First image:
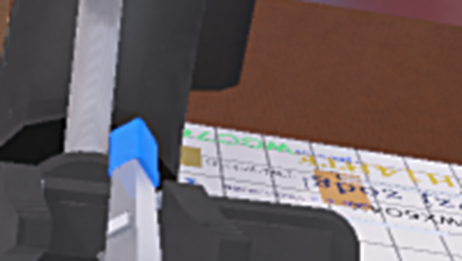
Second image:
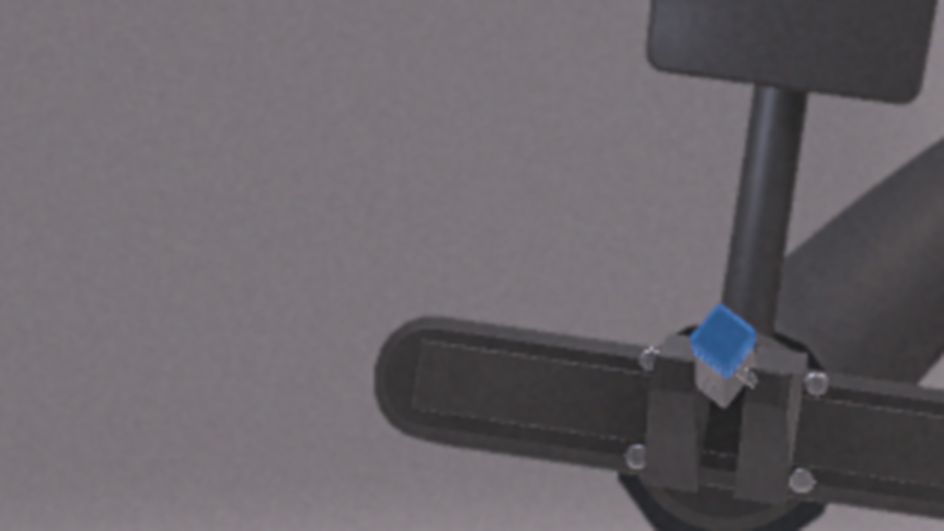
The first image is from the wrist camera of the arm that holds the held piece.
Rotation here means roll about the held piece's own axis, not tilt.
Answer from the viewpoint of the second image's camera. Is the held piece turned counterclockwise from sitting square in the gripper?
No

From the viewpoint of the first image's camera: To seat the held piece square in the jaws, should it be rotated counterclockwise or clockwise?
Clockwise

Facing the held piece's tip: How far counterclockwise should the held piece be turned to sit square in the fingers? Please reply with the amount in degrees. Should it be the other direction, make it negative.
30
